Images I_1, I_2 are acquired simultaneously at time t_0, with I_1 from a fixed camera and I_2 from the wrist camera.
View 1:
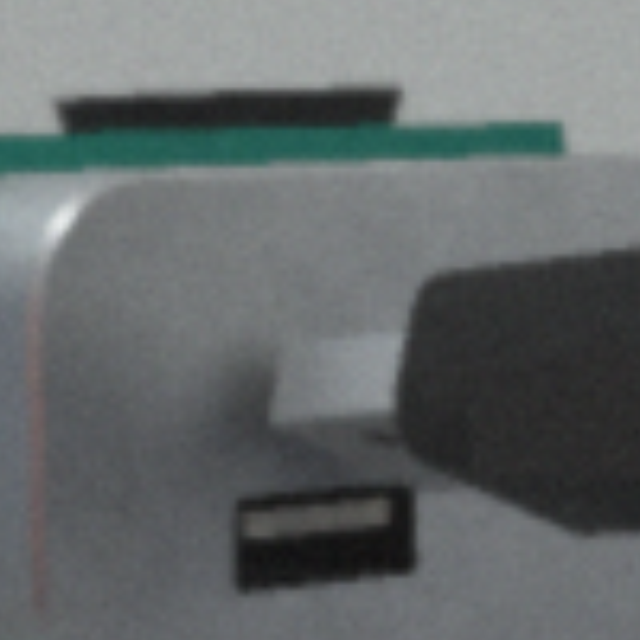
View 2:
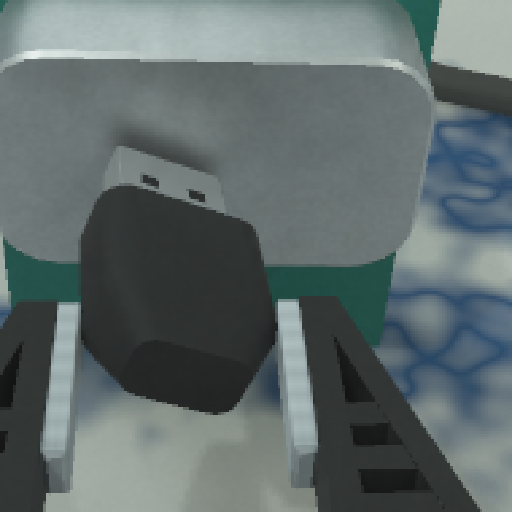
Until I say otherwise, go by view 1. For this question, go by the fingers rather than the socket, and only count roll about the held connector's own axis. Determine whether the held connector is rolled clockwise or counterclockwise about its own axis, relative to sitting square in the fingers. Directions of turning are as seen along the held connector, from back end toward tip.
clockwise

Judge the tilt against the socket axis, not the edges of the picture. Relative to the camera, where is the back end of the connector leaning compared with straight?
Away from the camera

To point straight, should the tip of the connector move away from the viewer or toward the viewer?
away

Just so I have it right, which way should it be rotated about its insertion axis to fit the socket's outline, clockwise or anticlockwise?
Anticlockwise

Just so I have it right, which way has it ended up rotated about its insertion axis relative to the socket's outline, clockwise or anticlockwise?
Clockwise

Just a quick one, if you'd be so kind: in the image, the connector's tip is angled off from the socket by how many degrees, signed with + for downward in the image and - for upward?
+5°

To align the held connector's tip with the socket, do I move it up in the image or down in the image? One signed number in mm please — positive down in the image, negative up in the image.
6

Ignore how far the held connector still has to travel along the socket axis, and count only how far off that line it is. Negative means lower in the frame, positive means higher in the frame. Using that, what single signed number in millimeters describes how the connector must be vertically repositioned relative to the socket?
-6 mm

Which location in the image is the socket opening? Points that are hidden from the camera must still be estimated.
[327, 536]

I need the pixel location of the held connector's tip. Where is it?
[353, 420]

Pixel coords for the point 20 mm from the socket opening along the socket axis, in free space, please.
[573, 552]

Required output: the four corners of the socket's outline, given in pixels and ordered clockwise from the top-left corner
[232, 497], [415, 479], [418, 573], [235, 595]

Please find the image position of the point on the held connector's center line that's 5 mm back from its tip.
[417, 414]

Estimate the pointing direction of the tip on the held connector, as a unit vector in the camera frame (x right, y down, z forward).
[-0.72, 0.19, 0.67]

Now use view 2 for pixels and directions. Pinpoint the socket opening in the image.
[158, 210]

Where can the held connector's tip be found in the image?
[161, 177]

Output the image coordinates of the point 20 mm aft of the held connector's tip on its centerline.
[175, 287]

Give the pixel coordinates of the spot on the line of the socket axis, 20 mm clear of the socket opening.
[155, 332]

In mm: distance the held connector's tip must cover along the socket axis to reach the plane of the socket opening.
2 mm

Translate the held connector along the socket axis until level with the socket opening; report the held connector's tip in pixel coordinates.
[162, 165]

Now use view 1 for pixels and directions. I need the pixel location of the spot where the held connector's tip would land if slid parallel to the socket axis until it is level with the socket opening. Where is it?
[329, 419]

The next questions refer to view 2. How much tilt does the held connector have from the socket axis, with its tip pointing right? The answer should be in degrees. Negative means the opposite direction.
-4
